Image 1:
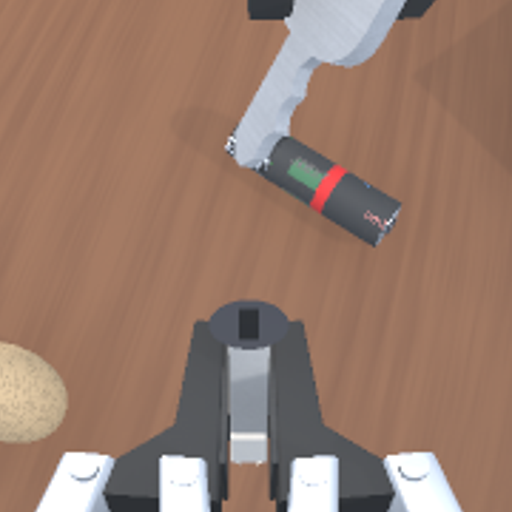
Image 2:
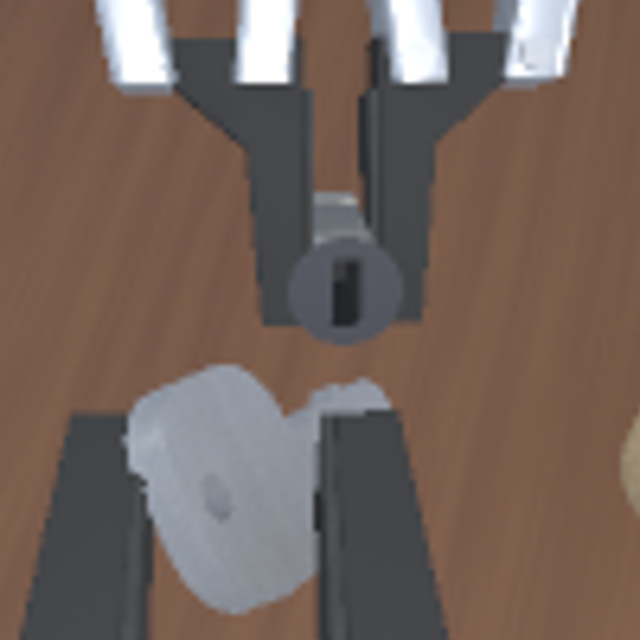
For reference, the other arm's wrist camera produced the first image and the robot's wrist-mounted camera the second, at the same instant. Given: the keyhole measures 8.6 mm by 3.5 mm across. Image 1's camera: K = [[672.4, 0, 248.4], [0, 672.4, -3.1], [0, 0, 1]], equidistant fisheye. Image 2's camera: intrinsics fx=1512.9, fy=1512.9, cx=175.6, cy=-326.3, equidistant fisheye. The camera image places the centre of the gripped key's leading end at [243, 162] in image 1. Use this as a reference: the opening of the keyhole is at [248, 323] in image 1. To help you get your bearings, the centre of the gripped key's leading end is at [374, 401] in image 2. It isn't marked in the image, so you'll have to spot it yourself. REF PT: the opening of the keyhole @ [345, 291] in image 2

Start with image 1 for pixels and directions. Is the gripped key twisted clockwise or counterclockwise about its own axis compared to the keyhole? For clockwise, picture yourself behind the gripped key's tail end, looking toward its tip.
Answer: counterclockwise

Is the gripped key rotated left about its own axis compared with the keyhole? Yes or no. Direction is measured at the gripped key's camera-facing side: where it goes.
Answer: no

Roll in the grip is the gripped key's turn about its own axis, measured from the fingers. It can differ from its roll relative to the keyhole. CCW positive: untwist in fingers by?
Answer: -28.0°

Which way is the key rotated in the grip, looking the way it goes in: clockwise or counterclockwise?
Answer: counterclockwise

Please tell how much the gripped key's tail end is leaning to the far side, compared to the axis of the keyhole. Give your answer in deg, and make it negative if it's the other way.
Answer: -5.2

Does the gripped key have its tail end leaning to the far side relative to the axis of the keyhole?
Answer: no

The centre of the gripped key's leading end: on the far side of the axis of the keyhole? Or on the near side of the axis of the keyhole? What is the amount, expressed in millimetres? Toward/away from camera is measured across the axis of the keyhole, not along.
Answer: 4.0 mm to the far side

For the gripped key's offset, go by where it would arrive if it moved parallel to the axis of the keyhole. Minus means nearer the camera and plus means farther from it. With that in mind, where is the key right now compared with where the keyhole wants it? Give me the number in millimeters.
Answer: +4.0 mm

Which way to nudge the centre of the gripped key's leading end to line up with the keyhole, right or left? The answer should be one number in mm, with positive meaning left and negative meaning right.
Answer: -0.8

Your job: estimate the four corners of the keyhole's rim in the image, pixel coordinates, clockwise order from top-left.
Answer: [239, 308], [258, 308], [259, 339], [238, 339]

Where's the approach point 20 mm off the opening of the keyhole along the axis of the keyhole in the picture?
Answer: [248, 228]

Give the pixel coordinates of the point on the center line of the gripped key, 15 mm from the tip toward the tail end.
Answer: [287, 85]

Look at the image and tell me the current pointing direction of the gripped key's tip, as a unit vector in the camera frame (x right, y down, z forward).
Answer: [-0.44, 0.86, 0.27]

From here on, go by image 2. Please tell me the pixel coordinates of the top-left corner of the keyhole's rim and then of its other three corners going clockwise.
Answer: [331, 258], [360, 257], [359, 324], [331, 325]

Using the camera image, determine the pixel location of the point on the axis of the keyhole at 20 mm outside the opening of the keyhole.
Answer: [359, 338]

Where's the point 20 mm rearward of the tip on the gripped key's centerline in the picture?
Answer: [293, 450]

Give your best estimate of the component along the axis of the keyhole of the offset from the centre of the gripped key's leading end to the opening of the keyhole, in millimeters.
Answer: 30.0

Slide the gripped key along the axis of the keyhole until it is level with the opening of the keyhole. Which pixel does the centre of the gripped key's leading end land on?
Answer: [352, 322]

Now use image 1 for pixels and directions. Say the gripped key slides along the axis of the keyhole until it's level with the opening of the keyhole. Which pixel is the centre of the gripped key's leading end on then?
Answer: [244, 309]
